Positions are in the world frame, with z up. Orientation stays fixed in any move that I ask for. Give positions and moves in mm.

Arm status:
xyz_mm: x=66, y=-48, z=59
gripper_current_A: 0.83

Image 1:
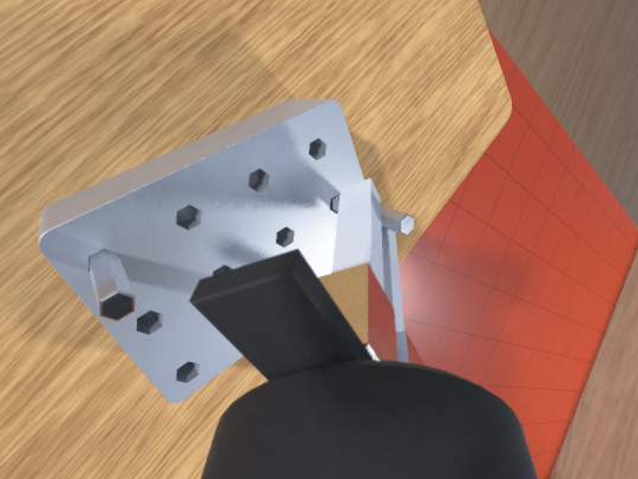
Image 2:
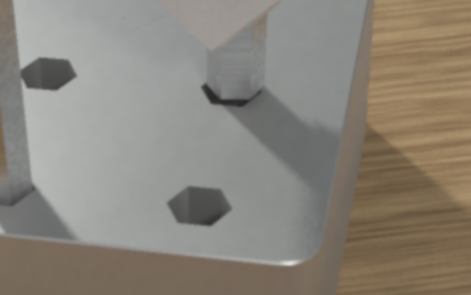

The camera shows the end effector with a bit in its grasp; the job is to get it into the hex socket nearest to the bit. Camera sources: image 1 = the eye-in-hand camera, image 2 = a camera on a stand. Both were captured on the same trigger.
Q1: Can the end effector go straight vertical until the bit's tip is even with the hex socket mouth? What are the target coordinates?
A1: x=66, y=-48, z=59
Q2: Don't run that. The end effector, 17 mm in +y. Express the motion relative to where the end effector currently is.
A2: x=0, y=17, z=0
